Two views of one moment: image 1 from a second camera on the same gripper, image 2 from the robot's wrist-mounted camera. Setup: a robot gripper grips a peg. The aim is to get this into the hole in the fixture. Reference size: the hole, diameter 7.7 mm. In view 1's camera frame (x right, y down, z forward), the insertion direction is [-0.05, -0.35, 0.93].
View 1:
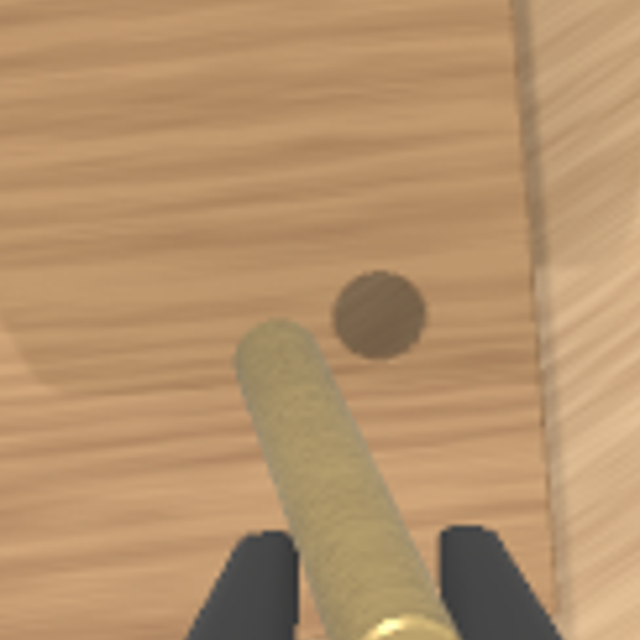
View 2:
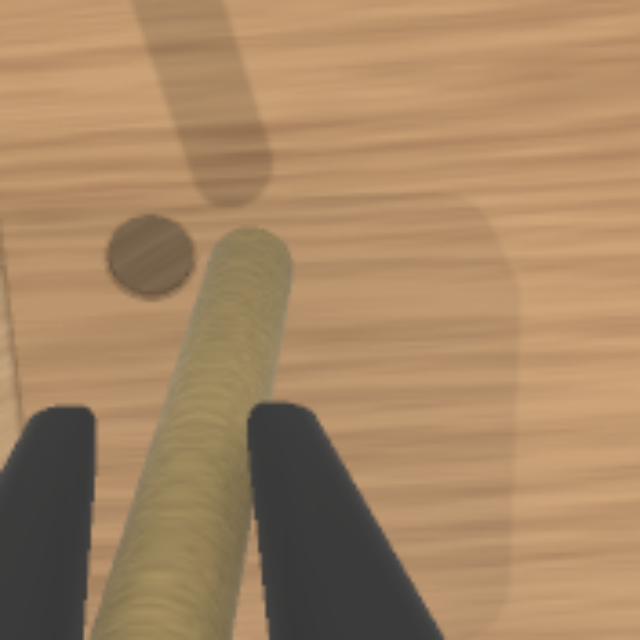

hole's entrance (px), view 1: (380, 319)
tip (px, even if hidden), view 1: (276, 360)
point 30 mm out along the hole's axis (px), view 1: (402, 427)
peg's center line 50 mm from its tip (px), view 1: (365, 574)
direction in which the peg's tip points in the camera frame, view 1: [-0.14, -0.34, 0.93]
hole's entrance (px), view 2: (150, 257)
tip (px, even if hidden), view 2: (251, 265)
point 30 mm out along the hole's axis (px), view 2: (132, 397)
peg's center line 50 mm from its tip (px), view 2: (177, 571)
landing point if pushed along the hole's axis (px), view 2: (250, 241)
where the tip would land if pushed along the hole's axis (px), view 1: (276, 339)
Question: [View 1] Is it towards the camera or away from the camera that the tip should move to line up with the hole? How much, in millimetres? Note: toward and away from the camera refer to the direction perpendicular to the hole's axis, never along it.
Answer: towards, 0.7 mm
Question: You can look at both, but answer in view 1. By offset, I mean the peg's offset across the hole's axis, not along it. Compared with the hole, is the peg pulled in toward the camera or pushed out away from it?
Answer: Pushed out
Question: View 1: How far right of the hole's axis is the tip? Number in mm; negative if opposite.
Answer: -9.0
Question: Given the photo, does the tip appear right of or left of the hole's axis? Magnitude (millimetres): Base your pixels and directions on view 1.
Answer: left, 9.0 mm
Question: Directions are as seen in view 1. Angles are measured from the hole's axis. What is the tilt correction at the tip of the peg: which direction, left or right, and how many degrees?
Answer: Right, 6°
